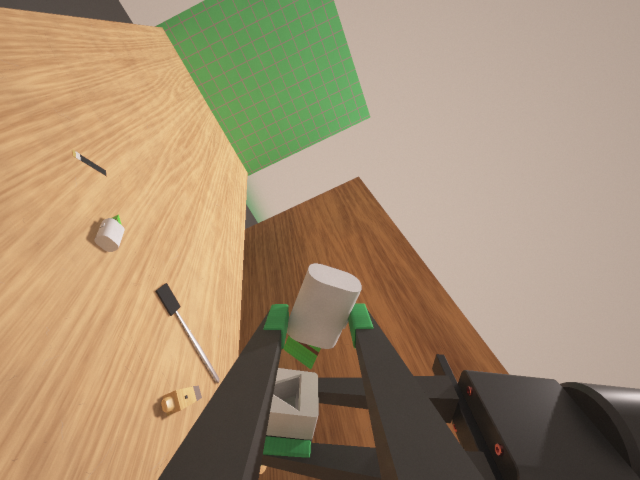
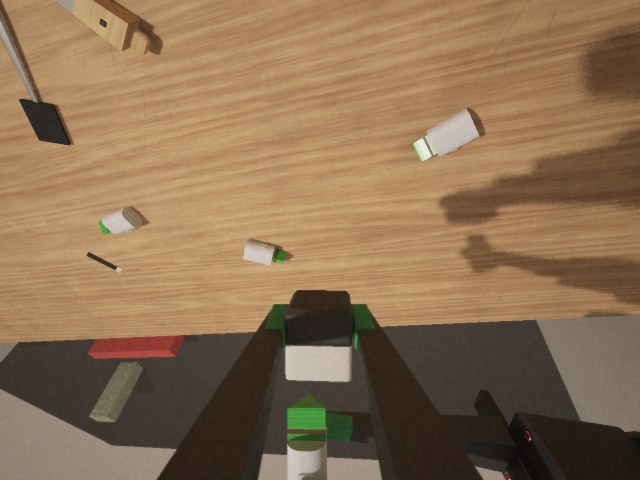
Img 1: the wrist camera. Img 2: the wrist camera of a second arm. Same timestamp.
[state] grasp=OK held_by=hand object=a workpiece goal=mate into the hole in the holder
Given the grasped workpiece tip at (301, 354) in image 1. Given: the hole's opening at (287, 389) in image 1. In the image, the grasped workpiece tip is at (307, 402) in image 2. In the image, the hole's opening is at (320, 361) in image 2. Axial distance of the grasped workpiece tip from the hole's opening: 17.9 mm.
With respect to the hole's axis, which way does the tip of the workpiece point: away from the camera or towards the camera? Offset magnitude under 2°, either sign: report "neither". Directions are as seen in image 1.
neither
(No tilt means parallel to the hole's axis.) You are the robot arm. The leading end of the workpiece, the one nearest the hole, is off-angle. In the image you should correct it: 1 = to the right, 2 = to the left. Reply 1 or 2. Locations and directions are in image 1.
1
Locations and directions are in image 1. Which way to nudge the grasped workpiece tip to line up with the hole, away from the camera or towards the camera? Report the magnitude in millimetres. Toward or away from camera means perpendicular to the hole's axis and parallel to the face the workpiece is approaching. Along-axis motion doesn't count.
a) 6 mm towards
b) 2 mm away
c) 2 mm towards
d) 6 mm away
a
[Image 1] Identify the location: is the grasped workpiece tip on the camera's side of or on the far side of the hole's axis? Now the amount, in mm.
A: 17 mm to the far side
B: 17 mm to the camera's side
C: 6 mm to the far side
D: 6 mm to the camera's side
C
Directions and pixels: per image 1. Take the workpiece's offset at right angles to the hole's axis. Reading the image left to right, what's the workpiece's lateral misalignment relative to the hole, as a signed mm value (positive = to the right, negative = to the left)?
+4 mm
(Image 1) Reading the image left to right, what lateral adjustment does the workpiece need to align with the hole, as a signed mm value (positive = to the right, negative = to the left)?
-4 mm
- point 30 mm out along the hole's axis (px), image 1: (296, 341)
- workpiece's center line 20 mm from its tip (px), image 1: (315, 323)
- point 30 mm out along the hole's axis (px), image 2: (319, 421)
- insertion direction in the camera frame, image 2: [0.00, -0.99, -0.14]
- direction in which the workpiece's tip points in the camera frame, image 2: [-0.01, -1.00, 0.03]
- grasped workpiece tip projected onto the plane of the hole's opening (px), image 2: (307, 366)
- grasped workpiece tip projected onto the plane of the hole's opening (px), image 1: (296, 382)
